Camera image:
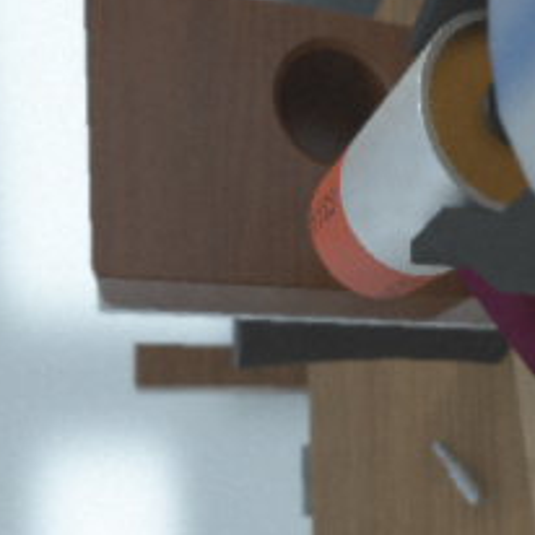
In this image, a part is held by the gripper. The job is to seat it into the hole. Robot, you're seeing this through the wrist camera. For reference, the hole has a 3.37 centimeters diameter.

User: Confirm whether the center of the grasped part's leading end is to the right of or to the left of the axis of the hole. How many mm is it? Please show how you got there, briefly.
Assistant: Leading end at (377, 229), hole at (338, 103)
Gap along the axis ≈ 38.5 mm
Pushed straight in, it lands at (339, 269)
Its miss has a component of 1.4 px to the right
Scale that way ≈ 3.41 px/mm
Offset = 1.4 / 3.41 = 0.4 mm
Answer: Right, 0.4 mm
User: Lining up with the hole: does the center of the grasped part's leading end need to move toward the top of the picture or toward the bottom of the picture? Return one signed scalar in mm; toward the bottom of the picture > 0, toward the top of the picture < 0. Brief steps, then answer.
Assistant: Leading end at (377, 229), hole at (338, 103)
Gap along the axis ≈ 38.5 mm
Pushed straight in, it lands at (339, 269)
Its miss has a component of 165.0 px toward the bottom of the picture
Scale that way ≈ 3.47 px/mm
Offset = 165.0 / 3.47 = 47.6 mm
Answer: -47.6
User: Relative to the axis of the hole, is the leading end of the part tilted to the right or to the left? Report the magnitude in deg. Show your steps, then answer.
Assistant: Leading end at (377, 229)
50 mm back along its center line: (479, 142)
If it were straight, that would be at (459, 142)
The difference has a component of 20.7 px to the right
At about 5.38 px/mm, that's 20.7 / 5.38 = 3.8 mm
Its tail end leans asin(3.8 / 50) = 4° that way, so its leading end points to the left
Answer: Left, 4°
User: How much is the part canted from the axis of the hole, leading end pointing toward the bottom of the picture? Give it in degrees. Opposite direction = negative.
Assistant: 1
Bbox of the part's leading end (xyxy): [310, 159, 439, 298]
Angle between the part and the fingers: 8°
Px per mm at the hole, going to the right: 3.4
